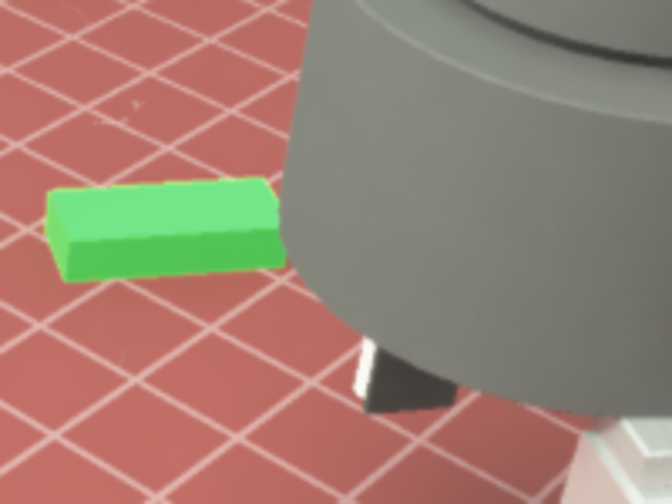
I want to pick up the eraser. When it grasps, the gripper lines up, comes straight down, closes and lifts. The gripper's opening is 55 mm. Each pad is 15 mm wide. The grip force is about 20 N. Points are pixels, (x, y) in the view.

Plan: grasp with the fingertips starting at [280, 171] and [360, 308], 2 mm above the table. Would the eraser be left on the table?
Yes.
